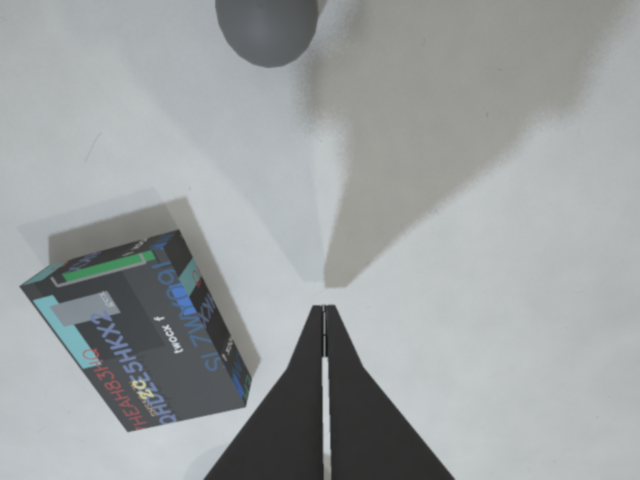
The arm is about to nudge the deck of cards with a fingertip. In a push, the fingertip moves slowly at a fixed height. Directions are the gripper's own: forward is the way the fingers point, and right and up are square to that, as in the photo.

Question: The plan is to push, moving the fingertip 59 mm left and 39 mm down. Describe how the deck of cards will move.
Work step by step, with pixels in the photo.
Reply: The push goes from [324, 314] to [200, 385].
In the photo, it goes mostly left.
The center of mass is at [151, 338]. Projected to the push's height, it's at [147, 344].
The push's line passes below the center of mass.
Pushing left, below the center of mass, turns it clockwise.
Answer: It slides, and turns clockwise by about 25° (seen from above).

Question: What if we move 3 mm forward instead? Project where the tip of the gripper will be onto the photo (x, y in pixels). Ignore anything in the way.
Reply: [323, 310]
